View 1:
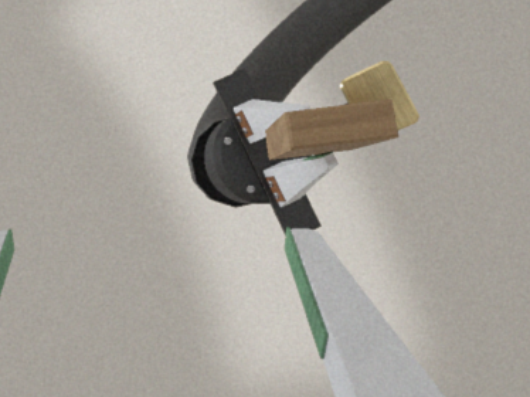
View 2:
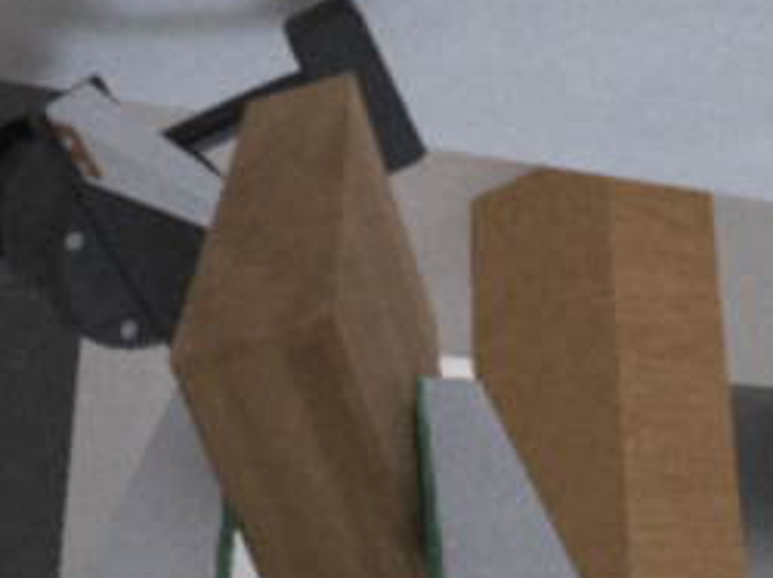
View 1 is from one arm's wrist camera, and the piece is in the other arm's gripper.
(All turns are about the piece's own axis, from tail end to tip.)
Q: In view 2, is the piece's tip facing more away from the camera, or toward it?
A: away

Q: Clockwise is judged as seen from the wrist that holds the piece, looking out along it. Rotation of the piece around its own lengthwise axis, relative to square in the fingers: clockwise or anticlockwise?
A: anticlockwise

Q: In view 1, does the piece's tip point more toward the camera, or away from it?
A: toward

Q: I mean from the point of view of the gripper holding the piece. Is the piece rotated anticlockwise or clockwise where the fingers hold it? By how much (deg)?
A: 18° anticlockwise
